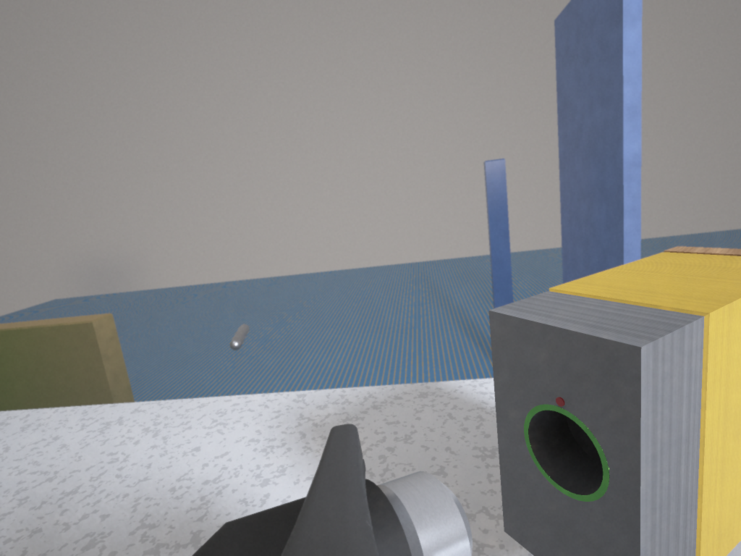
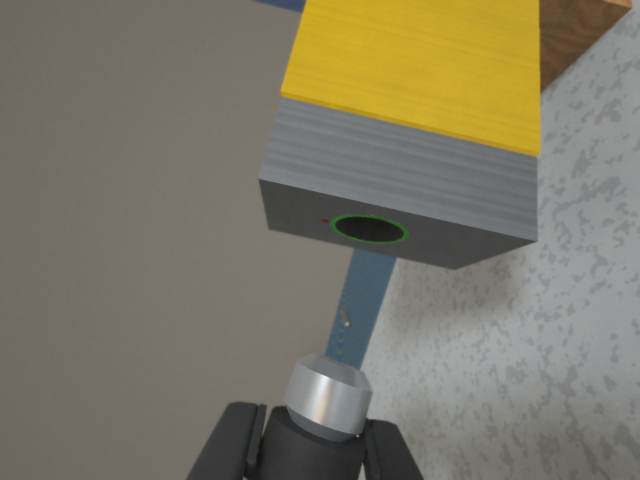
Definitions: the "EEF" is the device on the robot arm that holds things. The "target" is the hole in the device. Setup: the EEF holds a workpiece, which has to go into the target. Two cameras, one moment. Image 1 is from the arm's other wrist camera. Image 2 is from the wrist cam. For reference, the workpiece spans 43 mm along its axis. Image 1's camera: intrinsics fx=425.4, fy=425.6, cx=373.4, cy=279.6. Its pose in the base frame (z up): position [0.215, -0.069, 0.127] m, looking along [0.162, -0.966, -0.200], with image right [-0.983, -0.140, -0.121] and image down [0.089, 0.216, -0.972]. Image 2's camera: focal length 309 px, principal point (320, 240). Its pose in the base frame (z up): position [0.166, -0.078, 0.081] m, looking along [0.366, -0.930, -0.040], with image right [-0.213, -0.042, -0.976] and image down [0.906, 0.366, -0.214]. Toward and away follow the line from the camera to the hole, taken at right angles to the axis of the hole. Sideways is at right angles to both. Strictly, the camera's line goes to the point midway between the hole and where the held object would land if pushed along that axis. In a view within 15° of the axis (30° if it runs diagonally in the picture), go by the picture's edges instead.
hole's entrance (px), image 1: (562, 451)
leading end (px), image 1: (447, 521)
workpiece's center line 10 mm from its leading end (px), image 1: (400, 542)
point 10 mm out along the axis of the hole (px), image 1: (531, 470)
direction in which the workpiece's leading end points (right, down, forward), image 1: [0.87, -0.06, 0.48]
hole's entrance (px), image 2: (368, 230)
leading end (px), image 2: (338, 363)
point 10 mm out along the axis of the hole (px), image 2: (363, 265)
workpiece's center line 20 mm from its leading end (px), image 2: (308, 456)
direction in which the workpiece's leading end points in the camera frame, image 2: [0.33, -0.90, 0.28]
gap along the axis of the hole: 35 mm
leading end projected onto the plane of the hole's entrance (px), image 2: (361, 225)
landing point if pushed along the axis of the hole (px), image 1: (572, 446)
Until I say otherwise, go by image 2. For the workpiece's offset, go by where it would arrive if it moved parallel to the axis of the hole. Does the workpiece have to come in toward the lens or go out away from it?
out
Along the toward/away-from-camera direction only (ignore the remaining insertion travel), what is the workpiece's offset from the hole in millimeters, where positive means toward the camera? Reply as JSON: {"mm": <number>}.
{"mm": 3}
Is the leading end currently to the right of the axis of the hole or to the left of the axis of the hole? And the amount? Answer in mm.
left, 2 mm
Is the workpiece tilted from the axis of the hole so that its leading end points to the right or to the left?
right
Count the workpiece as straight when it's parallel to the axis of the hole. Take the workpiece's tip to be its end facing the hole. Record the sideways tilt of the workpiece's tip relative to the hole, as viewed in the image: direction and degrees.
Right, 8°
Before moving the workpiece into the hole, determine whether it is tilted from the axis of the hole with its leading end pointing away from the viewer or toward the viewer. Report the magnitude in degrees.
away, 1°
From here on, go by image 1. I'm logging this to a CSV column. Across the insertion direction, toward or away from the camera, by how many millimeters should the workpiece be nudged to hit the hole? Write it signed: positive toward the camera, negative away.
-4
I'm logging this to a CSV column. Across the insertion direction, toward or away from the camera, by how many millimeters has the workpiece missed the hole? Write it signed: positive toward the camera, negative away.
4
